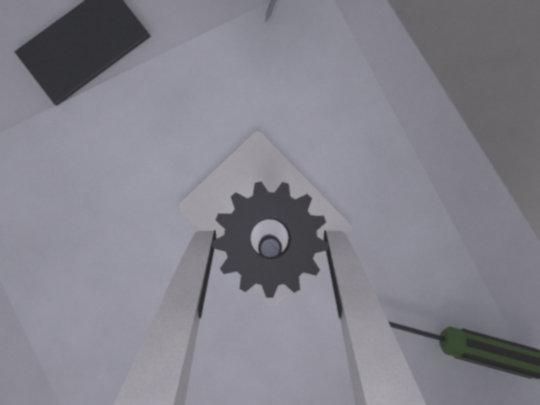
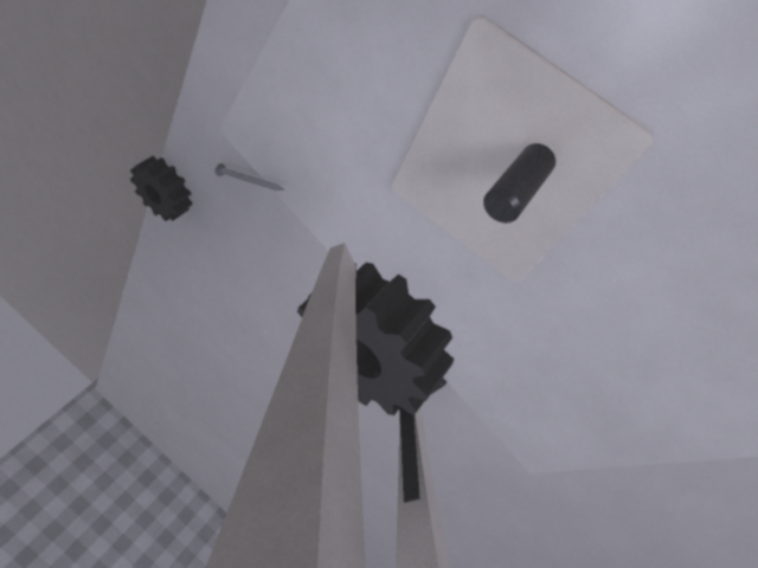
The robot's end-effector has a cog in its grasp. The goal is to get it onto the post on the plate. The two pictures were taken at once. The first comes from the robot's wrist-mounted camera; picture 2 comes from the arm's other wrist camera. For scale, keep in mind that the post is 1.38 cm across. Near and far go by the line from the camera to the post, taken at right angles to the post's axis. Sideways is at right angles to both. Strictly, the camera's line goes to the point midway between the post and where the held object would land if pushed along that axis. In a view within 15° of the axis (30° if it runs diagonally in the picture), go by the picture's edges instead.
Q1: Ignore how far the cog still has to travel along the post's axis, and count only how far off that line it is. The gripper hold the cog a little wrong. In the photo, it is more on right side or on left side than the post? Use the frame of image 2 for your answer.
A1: Left side
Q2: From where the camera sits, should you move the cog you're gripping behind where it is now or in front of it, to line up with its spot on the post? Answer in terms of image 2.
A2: In front
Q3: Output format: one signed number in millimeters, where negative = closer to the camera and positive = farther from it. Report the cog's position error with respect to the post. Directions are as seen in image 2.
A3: 6.7
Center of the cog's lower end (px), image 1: (269, 238)
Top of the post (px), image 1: (270, 248)
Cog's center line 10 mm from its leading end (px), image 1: (270, 238)
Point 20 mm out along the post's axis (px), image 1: (270, 250)
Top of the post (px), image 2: (499, 208)
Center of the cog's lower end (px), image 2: (387, 324)
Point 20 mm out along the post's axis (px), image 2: (474, 240)
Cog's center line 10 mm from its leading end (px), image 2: (367, 347)
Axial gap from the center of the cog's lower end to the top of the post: 61.7 mm
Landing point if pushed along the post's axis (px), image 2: (480, 212)
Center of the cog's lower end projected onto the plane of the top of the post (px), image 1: (267, 234)
